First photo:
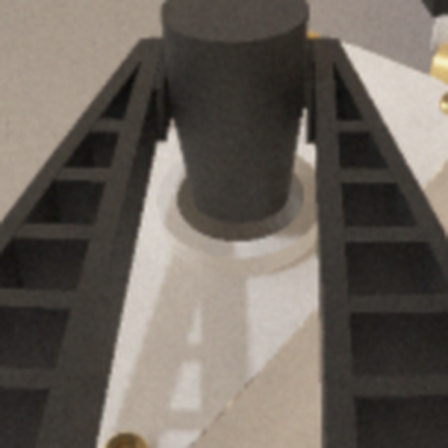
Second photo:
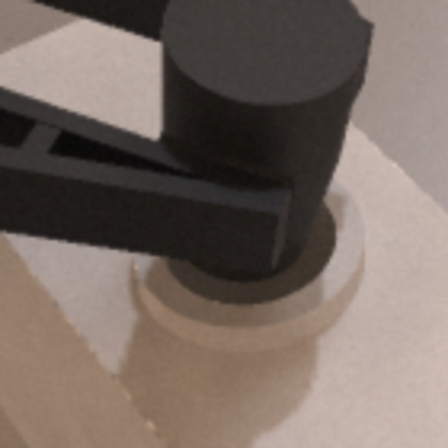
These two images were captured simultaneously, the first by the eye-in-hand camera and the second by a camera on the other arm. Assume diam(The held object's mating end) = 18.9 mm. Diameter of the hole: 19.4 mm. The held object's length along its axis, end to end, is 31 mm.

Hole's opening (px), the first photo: (240, 195)
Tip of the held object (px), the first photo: (240, 193)
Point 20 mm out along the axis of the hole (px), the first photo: (234, 91)
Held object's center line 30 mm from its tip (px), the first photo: (234, 12)
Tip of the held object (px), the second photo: (241, 228)
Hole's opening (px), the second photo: (249, 237)
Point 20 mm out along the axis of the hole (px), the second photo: (239, 105)
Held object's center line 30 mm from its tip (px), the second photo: (265, 35)
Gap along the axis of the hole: 1.2 mm
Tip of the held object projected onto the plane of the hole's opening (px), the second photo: (241, 236)
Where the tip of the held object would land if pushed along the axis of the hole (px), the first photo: (240, 199)
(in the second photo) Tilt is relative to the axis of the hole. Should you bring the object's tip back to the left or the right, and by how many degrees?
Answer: The right, 7°
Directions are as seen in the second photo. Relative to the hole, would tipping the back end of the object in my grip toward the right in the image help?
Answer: No
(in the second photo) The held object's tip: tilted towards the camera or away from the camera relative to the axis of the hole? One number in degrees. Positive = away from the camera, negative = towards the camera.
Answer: 4
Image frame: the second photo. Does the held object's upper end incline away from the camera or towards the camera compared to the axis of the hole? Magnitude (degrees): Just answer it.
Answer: Towards, 4°
